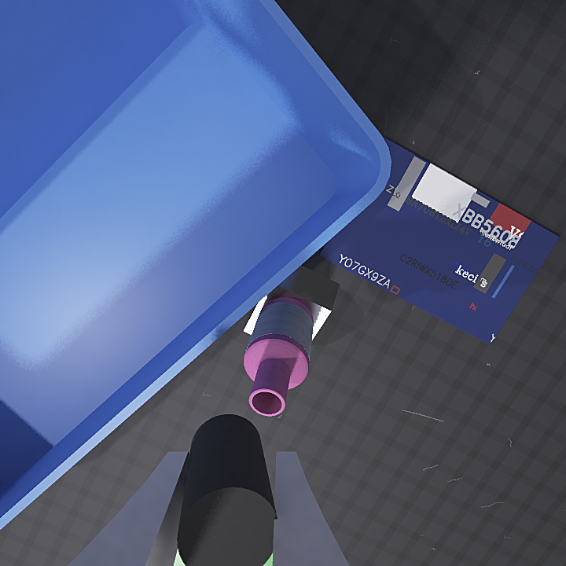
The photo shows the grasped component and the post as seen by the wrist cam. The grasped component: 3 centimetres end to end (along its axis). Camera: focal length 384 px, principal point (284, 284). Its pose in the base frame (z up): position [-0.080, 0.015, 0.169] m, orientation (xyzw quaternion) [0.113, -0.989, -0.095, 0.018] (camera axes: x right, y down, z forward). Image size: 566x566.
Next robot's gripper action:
Swing the grasped component's rear end 11° to the left and 27° away from the viewer, pivoting on its leading end. Move the grasped component 7.8 mm to the right and 13.7 mm away from the viewer. Then guide it straight on.
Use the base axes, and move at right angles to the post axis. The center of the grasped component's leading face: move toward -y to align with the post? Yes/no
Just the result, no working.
no
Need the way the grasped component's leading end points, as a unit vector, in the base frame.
[0.12, 0.13, -0.98]
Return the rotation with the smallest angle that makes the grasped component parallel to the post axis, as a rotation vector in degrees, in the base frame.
[-26, 11, -2]
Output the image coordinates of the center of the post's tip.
(266, 403)
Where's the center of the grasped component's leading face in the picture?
(226, 447)
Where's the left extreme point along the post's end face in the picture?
(249, 398)
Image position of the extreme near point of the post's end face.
(270, 390)
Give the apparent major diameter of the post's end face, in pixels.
37
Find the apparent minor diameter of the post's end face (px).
26
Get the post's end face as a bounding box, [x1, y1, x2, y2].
[248, 389, 285, 416]
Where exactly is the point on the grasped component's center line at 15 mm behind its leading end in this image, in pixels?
(227, 483)
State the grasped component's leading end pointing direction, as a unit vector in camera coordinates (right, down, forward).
[-0.16, -0.09, 0.98]
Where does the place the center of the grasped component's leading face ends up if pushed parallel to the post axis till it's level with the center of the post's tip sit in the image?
(251, 366)
